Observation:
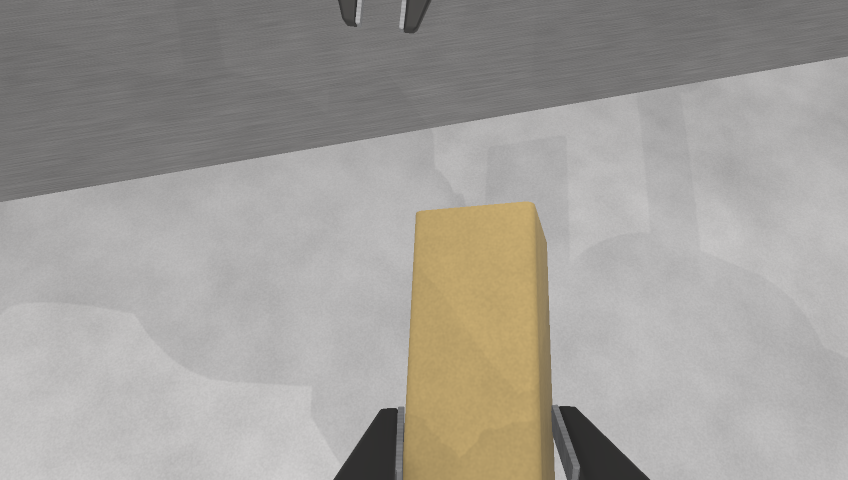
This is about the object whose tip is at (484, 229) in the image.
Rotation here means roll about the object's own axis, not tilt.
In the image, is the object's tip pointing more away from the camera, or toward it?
Away

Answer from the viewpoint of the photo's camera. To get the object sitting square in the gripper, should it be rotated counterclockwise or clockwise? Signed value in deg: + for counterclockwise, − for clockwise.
-17.4

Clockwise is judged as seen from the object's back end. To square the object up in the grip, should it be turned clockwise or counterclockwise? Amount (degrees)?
Clockwise, 17.4°
